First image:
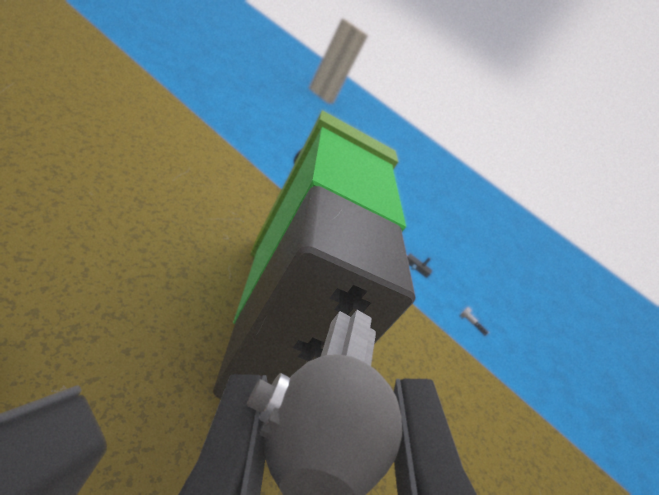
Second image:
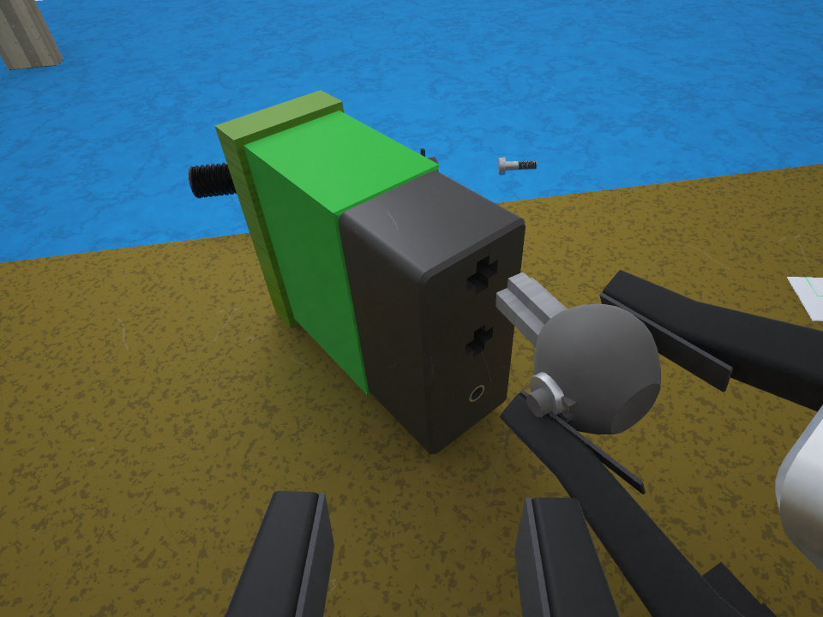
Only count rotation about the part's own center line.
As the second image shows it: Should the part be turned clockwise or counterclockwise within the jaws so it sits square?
Counterclockwise

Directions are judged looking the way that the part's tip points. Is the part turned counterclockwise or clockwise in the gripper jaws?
Clockwise

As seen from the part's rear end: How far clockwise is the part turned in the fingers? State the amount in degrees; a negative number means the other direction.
27
